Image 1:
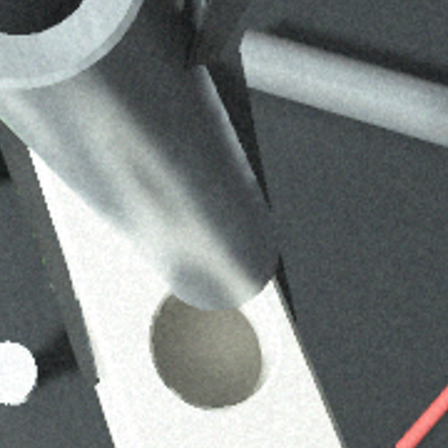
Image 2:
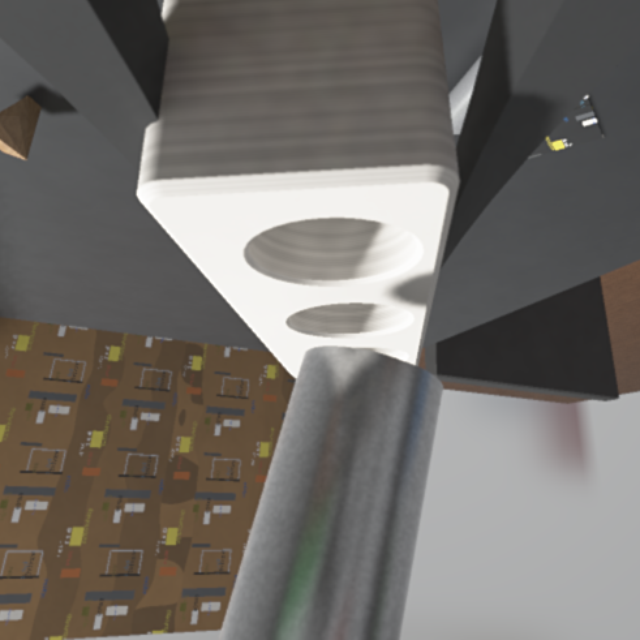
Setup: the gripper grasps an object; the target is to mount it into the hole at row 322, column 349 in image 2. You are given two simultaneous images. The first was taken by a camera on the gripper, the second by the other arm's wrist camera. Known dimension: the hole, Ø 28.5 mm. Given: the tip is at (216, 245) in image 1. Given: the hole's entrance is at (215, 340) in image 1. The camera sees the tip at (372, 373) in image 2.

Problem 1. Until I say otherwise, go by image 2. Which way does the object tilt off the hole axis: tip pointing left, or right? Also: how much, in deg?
16° right

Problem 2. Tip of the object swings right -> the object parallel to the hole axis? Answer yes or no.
No

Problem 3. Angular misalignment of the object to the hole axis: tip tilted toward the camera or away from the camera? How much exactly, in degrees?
5° away

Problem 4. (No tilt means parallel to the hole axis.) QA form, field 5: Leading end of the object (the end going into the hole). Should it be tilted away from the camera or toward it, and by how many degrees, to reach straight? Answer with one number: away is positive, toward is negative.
-5°

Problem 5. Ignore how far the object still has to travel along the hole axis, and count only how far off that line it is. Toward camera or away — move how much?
17 mm away from the camera.

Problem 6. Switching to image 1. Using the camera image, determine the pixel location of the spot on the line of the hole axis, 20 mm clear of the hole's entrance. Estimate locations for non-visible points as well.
(226, 325)

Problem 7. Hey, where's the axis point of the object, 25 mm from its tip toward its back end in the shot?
(195, 215)

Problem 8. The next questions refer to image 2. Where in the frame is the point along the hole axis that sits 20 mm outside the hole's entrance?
(352, 409)

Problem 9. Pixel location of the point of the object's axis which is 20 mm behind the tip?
(347, 479)

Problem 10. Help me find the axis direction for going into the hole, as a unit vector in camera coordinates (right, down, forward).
[-0.03, -0.92, 0.39]

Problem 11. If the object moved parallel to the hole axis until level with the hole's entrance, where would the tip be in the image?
(369, 298)

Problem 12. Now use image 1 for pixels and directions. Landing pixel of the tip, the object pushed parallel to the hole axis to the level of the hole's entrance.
(208, 261)

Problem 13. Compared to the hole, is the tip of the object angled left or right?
Right.

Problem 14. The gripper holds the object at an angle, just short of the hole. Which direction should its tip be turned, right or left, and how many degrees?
Left, 16 degrees
